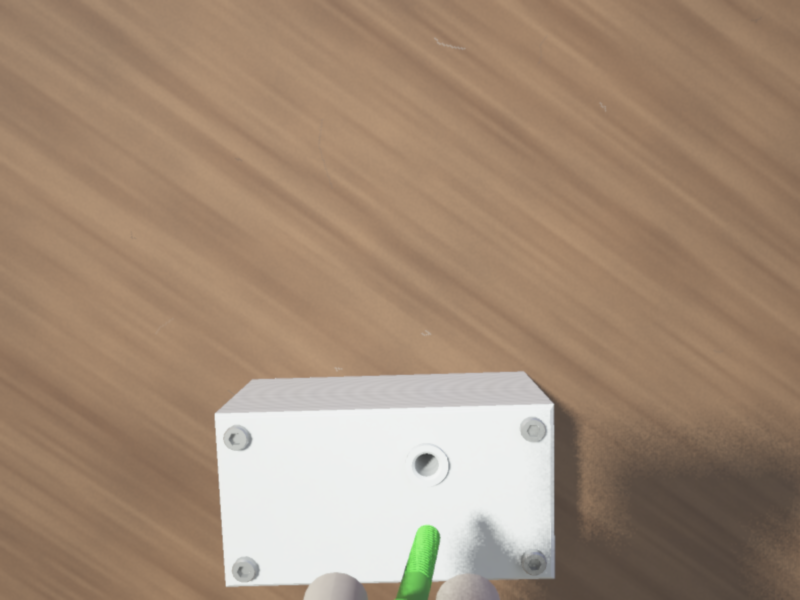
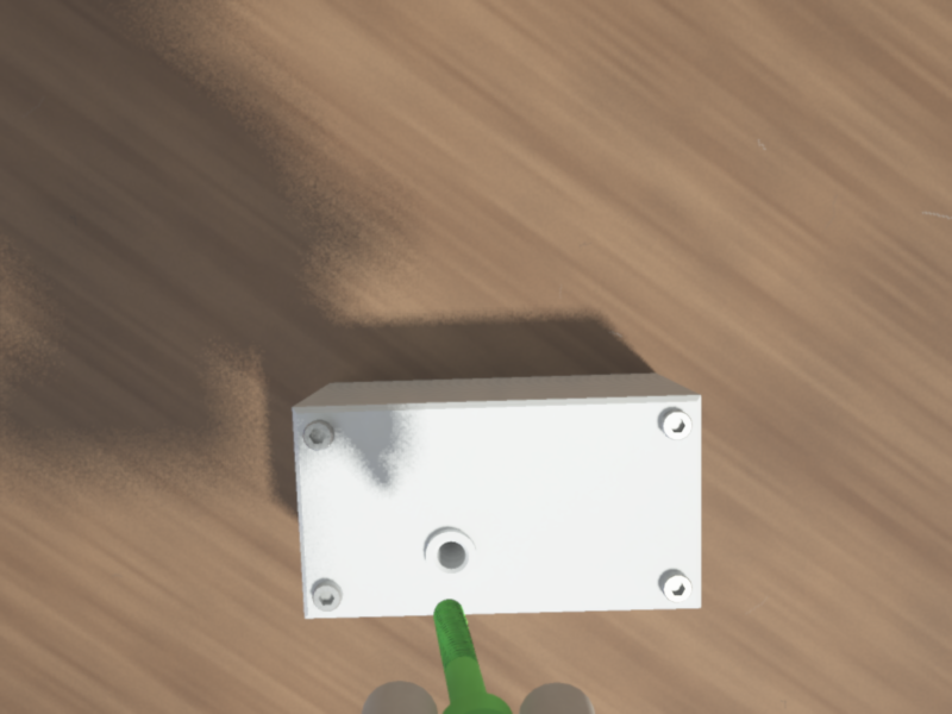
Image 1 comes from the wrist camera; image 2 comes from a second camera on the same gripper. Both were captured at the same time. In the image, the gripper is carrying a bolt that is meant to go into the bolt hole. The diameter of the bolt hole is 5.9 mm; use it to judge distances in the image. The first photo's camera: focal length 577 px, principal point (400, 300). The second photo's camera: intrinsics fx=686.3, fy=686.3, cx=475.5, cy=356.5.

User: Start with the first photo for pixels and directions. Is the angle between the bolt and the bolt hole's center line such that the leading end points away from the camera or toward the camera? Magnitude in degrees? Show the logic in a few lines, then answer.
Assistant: Leading end at (428, 536)
10 mm back along its center line: (421, 563)
If it were straight, that would be at (430, 565)
The difference has a component of 2.3 px toward the camera
At about 5.48 px/mm, that's 2.3 / 5.48 = 0.4 mm
Its back end leans asin(0.4 / 10) = 2° that way, so its leading end points away from the camera
=> 2° away

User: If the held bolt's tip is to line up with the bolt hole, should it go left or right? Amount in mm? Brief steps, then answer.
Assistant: Leading end at (428, 536), bolt hole at (426, 466)
Gap along the axis ≈ 28.6 mm
Pushed straight in, it lands at (423, 475)
Its miss has a component of 4.2 px left
Scale that way ≈ 4.18 px/mm
Offset = 4.2 / 4.18 = 1.0 mm
=> 1.0 mm right

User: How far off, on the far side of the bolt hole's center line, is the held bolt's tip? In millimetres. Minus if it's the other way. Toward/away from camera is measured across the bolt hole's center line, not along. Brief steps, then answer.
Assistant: The first photo: leading end at (428, 536), bolt hole at (426, 466)
The second photo: leading end at (448, 612), bolt hole at (451, 556)
Let g be the gap along the axis, d the offset away from the first photo's camera, and s the offset to the right in the first photo
s ≈ -1.0 mm
In the first photo it looks 12.8 mm out along the axis: 0.37 g + 0.93 d + 0.01 s = 12.8
In the second photo it looks 8.5 mm out along the axis: 0.38 g - 0.91 d + 0.19 s = 8.5
Solving: g = 28.6 mm, d = 2.4 mm
=> 2.4

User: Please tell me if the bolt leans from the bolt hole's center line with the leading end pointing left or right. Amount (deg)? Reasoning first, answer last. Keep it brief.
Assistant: Leading end at (428, 536)
10 mm back along its center line: (421, 563)
If it were straight, that would be at (430, 565)
The difference has a component of 9.3 px left
At about 5.78 px/mm, that's 9.3 / 5.78 = 1.6 mm
Its back end leans asin(1.6 / 10) = 9° that way, so its leading end points right
=> 9° right
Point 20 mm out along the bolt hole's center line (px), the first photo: (430, 504)
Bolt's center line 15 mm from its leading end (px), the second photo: (460, 665)
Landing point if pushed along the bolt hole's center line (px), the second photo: (455, 545)

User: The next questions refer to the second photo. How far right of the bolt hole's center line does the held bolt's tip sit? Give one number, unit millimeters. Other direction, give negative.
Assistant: 0.5
